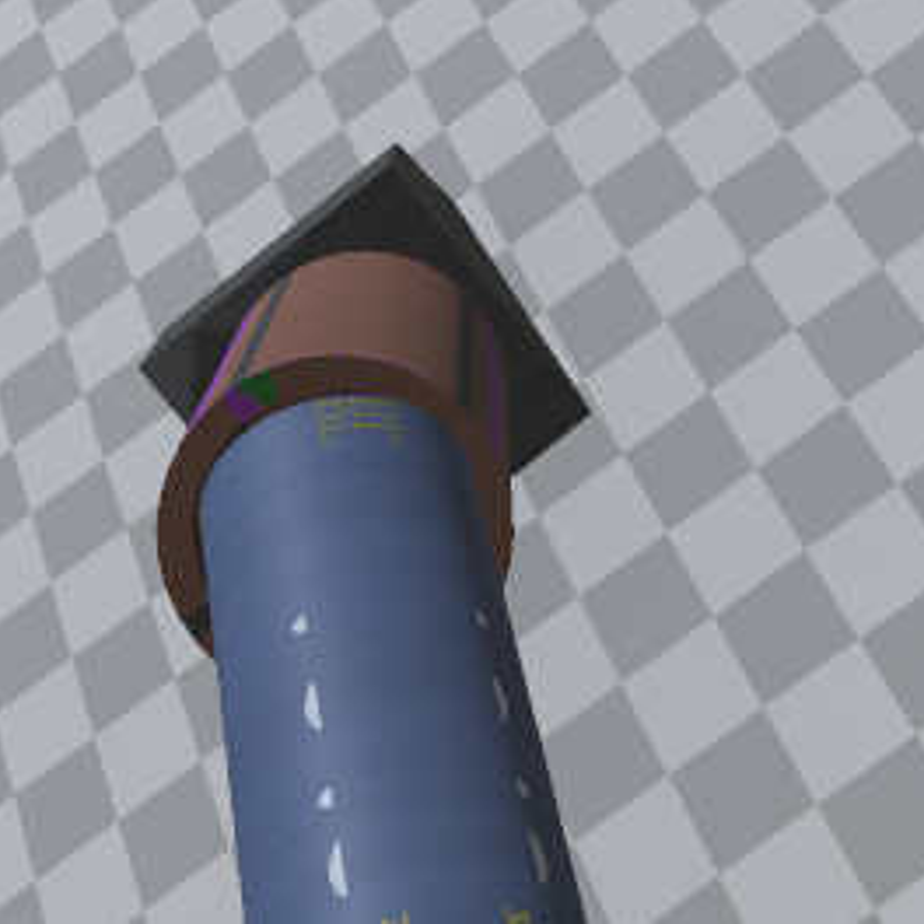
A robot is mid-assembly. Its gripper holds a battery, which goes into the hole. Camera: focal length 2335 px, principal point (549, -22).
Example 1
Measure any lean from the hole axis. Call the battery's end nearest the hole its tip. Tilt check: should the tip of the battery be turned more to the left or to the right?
right
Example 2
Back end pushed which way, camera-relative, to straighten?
Toward the camera.
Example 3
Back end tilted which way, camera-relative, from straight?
Away from the camera.
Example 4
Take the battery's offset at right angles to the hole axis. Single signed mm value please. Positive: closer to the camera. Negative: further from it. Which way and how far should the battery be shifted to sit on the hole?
-4
